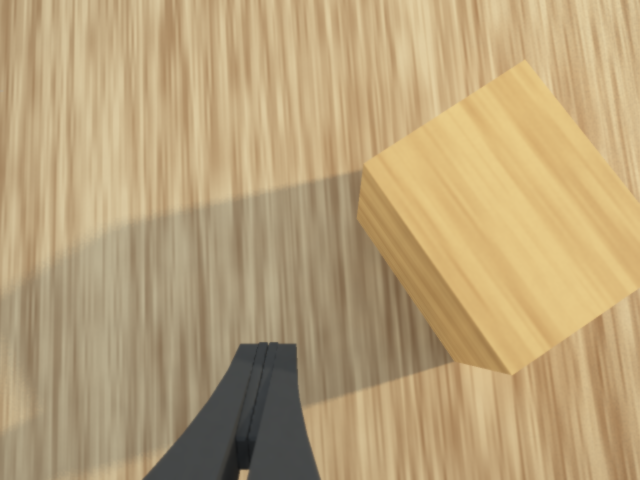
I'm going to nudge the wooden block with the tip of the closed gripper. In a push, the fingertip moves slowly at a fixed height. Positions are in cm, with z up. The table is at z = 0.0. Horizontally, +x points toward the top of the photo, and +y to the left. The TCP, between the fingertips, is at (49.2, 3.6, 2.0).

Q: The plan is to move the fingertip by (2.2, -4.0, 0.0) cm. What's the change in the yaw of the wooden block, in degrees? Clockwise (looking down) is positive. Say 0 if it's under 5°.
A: 0

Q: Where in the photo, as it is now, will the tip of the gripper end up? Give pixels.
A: (444, 258)
